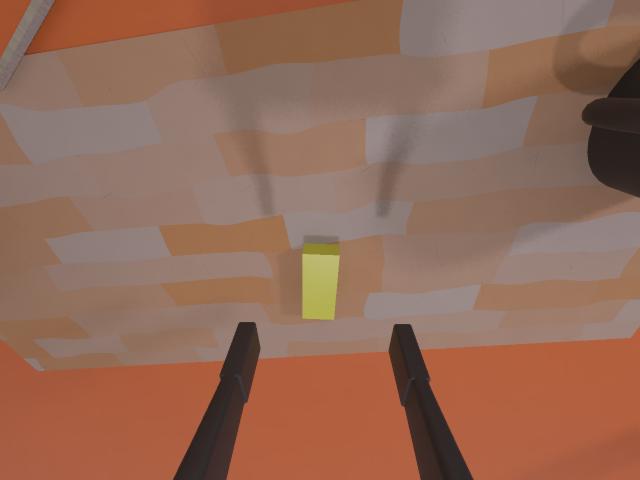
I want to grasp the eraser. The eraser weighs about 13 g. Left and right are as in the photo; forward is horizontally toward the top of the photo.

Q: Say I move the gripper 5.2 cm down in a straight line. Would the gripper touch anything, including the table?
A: No
